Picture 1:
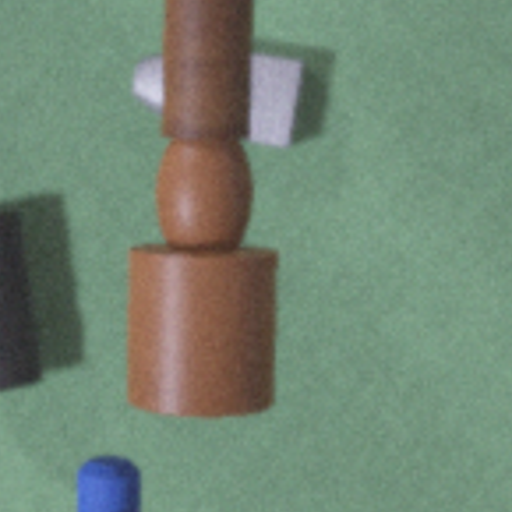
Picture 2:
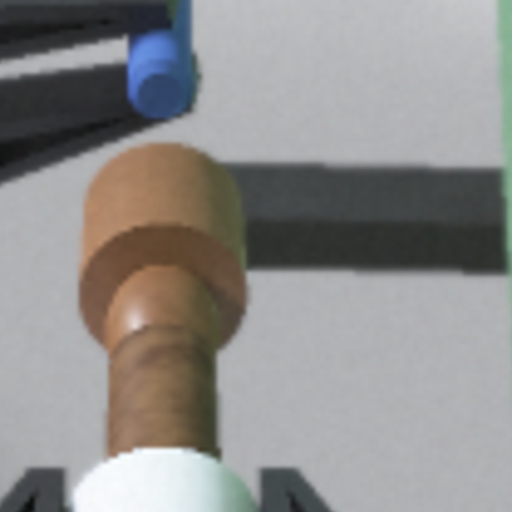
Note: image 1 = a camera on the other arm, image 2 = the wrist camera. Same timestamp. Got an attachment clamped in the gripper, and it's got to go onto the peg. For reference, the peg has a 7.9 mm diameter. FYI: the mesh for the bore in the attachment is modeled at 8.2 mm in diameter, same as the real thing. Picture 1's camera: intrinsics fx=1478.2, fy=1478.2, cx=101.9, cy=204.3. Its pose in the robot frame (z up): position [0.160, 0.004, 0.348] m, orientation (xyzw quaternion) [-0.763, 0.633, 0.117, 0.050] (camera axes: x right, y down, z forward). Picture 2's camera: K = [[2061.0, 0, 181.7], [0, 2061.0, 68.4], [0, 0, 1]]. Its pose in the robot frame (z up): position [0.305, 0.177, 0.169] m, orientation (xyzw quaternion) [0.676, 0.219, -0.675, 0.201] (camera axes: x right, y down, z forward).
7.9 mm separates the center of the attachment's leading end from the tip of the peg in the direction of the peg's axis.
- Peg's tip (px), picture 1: x=109, y=460

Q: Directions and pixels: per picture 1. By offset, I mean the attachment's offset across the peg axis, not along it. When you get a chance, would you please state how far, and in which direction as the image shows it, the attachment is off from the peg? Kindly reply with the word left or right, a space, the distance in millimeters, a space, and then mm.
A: right 11.2 mm

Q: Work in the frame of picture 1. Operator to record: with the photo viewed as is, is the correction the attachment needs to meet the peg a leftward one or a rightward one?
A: Leftward
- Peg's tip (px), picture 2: x=160, y=93
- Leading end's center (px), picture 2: x=163, y=211

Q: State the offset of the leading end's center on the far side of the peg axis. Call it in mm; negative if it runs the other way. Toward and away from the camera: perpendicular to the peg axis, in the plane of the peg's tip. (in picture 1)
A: -1.8

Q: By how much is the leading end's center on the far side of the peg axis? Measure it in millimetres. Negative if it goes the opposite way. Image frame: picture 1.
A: -1.8
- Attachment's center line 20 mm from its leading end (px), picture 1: x=203, y=242
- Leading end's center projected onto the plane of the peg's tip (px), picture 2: x=163, y=179
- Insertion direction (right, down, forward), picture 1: [-0.01, 1.00, 0.07]
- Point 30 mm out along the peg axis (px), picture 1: x=112, y=223
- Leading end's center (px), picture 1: x=200, y=402
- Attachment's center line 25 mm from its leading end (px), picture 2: x=162, y=327
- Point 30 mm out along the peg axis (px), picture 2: x=159, y=217
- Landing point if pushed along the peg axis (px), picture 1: x=199, y=465
